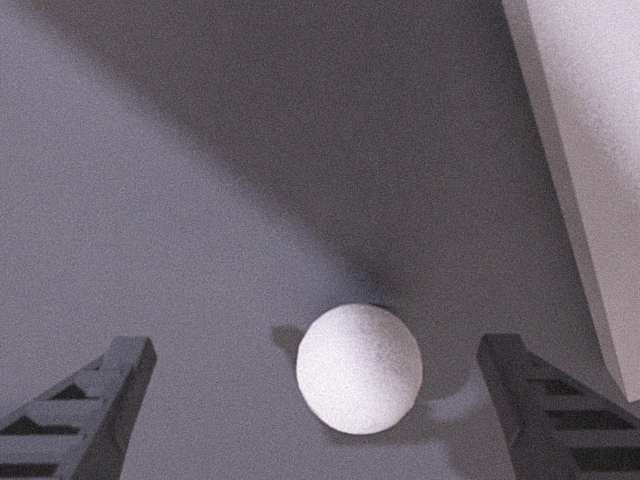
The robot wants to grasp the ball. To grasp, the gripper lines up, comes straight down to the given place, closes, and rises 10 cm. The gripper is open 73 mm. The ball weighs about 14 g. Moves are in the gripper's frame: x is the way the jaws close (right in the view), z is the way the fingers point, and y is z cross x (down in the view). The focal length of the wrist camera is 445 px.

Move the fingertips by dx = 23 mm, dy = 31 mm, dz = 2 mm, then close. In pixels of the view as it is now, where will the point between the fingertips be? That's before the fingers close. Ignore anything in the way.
(404, 414)

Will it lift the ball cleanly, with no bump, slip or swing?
No.

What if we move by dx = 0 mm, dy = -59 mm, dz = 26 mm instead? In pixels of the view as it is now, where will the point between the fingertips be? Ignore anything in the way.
(315, 41)

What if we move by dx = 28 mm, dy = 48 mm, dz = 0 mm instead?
(413, 454)
